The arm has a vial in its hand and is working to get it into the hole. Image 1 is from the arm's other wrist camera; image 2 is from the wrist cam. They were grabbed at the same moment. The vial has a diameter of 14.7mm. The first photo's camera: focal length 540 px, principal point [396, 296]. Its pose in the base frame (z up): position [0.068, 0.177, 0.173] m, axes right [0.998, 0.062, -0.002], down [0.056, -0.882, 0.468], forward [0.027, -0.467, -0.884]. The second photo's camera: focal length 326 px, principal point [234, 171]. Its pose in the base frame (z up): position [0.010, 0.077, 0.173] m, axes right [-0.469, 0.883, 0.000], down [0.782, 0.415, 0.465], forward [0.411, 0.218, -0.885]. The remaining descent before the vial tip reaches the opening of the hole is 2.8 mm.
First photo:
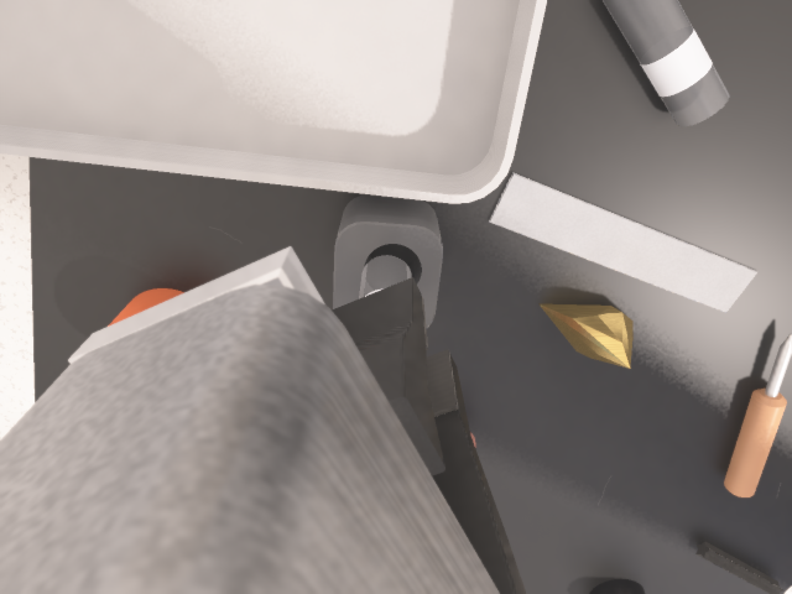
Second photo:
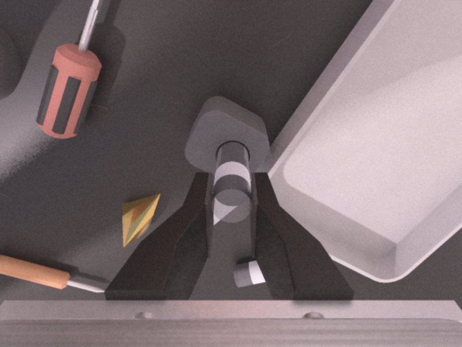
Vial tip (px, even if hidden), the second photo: [232, 155]
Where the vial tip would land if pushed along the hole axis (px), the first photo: [386, 272]
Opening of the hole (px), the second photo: [232, 156]
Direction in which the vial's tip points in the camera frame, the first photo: [0.00, -0.47, 0.88]
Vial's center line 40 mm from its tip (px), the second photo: [231, 199]

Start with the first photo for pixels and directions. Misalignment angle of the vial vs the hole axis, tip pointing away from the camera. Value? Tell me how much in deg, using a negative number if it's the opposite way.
0
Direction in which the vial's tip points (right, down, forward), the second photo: [0.00, -0.46, 0.89]
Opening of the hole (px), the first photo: [392, 270]

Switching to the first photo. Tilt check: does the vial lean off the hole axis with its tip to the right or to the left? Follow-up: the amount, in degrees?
0 deg

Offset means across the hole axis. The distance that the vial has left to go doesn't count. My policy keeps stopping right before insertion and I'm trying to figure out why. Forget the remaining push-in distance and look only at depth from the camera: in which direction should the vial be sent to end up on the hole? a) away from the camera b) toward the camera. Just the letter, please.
b

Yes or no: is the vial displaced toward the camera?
No
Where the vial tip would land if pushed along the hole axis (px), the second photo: [232, 153]
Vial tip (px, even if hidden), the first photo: [386, 276]
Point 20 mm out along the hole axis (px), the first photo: [392, 302]
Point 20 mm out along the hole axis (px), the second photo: [232, 175]
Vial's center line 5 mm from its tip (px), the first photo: [386, 284]

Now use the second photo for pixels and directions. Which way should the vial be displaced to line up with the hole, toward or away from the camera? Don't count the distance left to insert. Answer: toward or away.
away

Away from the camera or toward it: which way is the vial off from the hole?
toward
